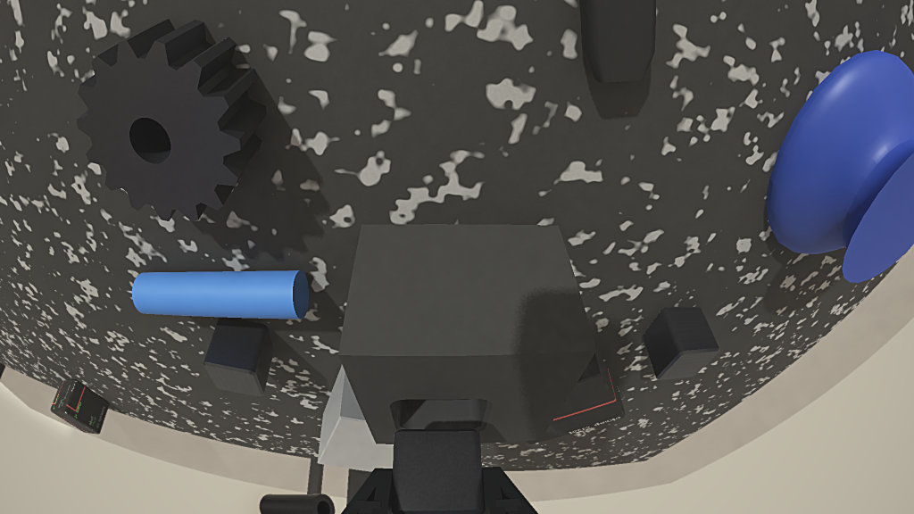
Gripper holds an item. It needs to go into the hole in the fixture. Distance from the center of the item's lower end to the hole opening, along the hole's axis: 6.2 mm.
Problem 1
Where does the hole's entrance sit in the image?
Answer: (441,418)
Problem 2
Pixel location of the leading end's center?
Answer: (436,441)
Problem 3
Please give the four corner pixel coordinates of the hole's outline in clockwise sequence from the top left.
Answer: (392,401), (489,400), (480,432), (400,433)
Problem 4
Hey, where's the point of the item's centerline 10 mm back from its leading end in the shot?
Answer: (437,479)
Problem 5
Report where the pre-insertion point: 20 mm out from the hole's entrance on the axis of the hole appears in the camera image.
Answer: (442,493)
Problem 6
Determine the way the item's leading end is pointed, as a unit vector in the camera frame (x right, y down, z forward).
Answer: [-0.04, -0.72, 0.69]
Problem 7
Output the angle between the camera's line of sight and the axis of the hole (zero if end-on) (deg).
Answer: 68.4
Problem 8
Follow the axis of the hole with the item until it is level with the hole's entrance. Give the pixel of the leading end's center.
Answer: (436,419)
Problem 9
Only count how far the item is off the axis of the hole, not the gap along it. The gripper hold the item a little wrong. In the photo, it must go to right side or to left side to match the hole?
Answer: Right side
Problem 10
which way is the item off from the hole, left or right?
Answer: left
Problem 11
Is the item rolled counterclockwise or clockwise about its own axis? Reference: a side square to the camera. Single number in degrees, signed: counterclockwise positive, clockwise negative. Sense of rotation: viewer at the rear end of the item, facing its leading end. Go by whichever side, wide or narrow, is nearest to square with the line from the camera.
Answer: 0.0
